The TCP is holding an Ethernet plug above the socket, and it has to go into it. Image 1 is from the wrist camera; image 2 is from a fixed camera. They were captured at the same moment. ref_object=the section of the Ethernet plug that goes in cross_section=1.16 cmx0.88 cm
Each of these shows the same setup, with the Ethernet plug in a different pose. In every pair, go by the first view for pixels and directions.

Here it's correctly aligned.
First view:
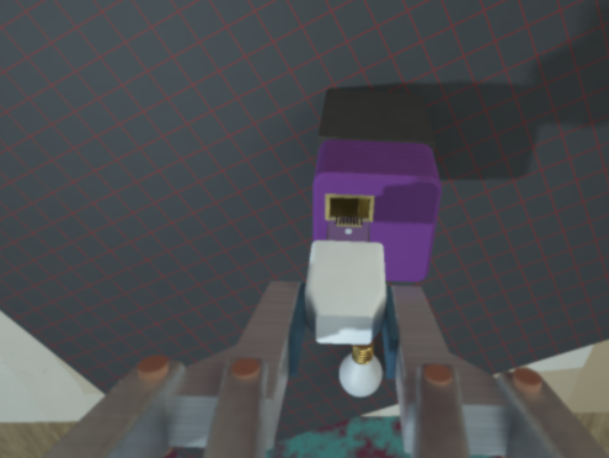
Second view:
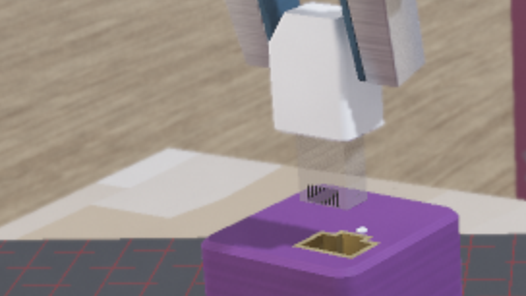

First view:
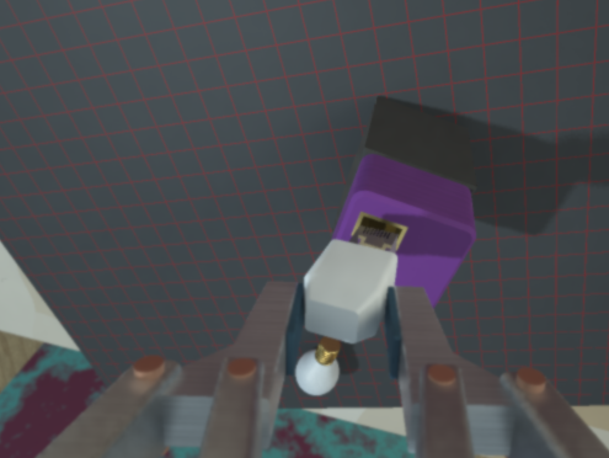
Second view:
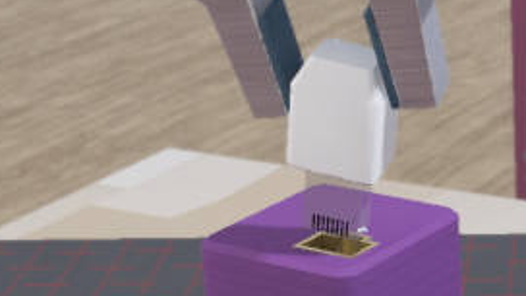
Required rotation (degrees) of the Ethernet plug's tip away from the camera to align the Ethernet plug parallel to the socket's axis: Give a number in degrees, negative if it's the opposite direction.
-8

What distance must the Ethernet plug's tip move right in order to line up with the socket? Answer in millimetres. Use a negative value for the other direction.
0
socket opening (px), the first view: (379, 231)

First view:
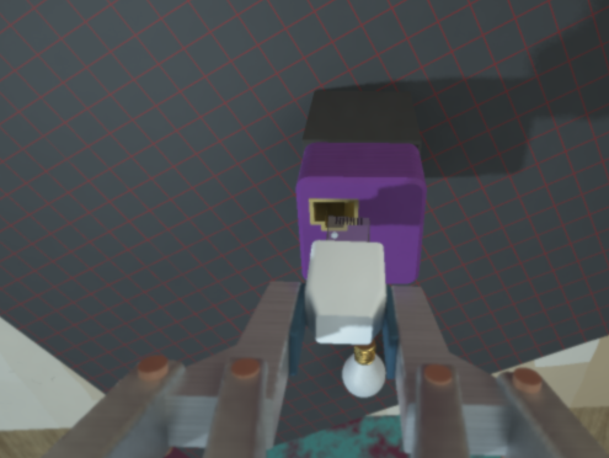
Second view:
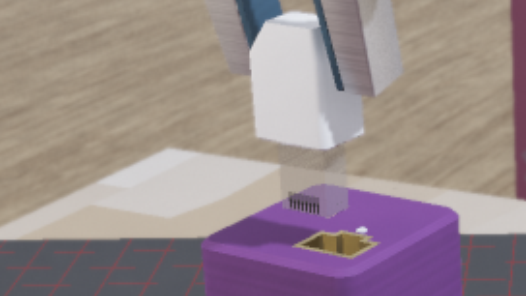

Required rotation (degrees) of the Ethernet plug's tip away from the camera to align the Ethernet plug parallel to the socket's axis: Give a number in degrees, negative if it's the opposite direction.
-1

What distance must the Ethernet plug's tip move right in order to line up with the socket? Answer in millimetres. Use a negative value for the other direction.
-5
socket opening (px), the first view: (334, 212)
